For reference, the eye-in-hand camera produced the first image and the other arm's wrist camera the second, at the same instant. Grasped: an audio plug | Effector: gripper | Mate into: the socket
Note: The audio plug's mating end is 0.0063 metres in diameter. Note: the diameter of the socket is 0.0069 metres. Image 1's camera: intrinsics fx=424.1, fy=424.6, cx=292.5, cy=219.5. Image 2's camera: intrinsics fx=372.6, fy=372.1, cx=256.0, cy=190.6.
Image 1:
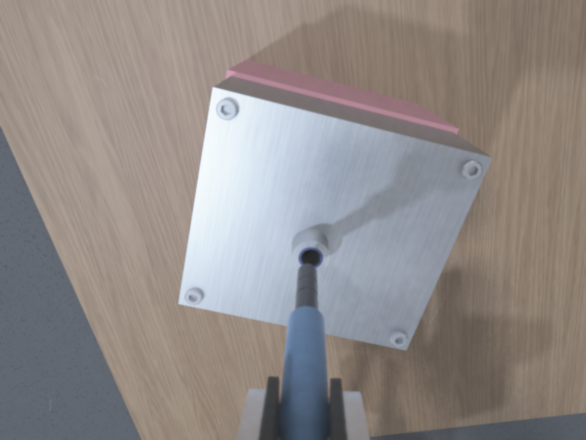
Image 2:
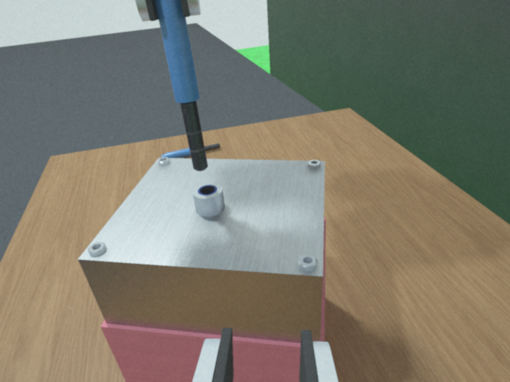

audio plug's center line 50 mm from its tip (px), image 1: (305, 374)

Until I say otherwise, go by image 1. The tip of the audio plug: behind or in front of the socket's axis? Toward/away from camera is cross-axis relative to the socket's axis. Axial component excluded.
in front

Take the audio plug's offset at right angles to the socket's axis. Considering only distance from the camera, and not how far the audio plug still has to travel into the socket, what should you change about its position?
Move it farther from the camera
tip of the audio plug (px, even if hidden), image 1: (307, 271)
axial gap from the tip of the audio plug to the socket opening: 10.4 mm
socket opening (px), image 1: (310, 258)
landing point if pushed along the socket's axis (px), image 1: (306, 255)
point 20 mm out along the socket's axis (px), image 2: (200, 149)

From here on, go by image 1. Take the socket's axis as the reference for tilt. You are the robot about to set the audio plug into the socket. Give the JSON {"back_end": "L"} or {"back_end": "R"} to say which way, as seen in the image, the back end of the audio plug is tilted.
{"back_end": "L"}

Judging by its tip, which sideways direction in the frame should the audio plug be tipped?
Left

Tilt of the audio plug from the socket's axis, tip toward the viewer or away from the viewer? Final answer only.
away

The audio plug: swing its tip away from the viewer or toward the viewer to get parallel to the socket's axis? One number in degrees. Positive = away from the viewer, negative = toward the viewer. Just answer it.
-5
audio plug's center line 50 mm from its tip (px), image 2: (177, 45)
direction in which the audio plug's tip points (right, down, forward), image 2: [0.10, 0.88, 0.47]
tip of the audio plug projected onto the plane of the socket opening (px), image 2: (204, 189)
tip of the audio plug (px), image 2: (201, 169)
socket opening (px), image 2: (207, 190)
